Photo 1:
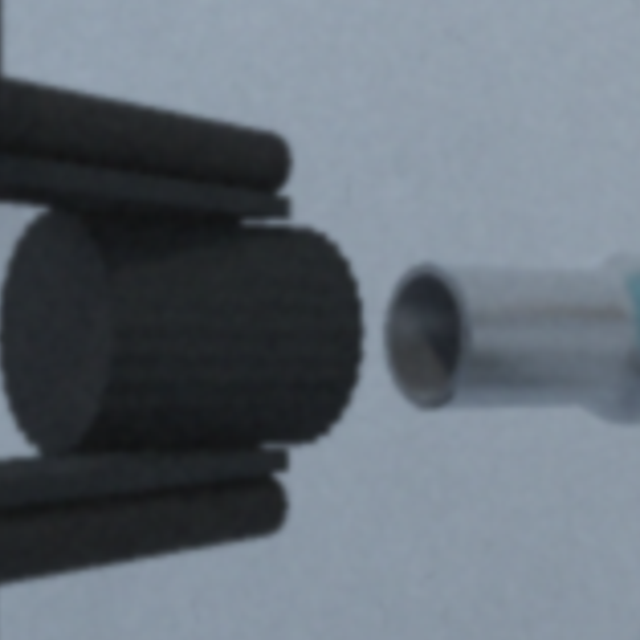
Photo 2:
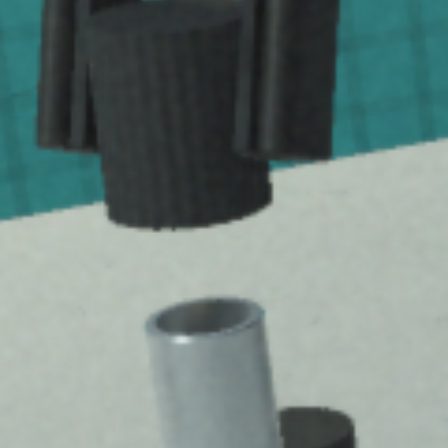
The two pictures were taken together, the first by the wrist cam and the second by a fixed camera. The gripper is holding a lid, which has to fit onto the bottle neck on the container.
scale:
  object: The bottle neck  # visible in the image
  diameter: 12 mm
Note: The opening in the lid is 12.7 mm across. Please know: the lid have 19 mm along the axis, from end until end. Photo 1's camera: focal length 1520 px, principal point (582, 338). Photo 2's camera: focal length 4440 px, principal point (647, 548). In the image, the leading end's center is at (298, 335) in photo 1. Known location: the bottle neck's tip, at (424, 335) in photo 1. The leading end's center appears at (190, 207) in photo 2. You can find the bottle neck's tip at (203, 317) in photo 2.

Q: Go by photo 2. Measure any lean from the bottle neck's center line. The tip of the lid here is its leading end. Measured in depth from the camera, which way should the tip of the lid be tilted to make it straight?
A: Away from the camera
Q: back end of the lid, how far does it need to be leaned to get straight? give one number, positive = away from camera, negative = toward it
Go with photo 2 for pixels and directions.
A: -3°
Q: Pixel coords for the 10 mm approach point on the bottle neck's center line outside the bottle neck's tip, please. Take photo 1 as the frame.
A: (314, 333)
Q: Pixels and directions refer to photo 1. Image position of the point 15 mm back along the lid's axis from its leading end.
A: (111, 332)
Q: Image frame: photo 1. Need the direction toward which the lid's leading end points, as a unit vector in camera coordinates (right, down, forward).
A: [0.70, 0.01, 0.71]
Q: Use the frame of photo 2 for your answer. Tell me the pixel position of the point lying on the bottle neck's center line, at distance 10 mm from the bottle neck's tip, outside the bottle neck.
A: (190, 221)
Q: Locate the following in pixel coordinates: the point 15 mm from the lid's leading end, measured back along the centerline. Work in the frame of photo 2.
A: (173, 57)
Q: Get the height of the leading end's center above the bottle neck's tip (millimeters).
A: 11.4 mm
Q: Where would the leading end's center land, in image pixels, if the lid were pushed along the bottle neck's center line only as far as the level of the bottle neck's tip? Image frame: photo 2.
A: (205, 317)
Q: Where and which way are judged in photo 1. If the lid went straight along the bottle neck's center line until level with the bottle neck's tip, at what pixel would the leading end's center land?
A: (424, 337)
